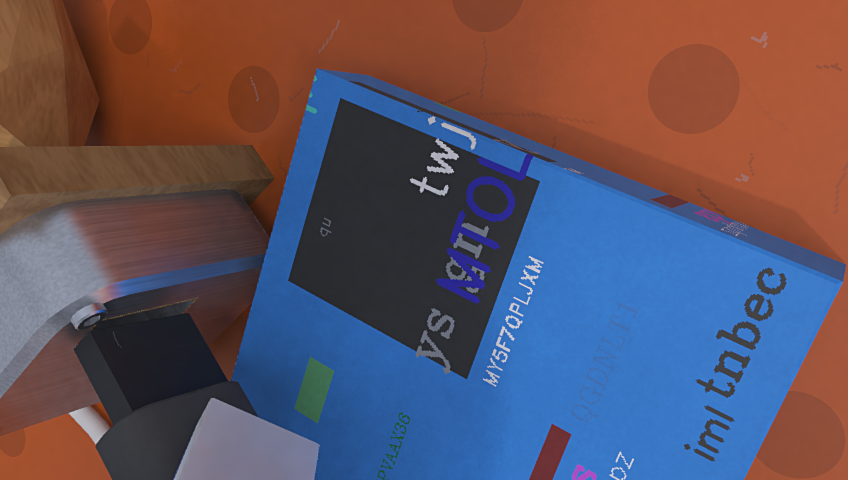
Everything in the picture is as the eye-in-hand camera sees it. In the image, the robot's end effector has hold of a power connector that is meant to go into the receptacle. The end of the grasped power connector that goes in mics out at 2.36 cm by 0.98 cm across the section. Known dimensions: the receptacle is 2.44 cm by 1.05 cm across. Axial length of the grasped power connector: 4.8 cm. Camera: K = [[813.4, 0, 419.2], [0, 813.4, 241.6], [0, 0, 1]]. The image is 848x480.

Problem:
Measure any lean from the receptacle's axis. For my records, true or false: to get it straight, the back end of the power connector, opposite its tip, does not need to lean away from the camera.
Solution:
False

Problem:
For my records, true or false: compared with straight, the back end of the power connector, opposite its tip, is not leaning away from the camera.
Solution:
True

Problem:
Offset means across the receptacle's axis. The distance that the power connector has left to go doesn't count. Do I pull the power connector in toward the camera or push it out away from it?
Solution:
Push it out away from the camera, 3.1 mm.

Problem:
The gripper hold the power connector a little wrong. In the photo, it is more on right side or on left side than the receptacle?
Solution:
Left side

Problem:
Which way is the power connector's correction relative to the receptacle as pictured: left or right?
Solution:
Right

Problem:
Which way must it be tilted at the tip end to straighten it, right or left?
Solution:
left
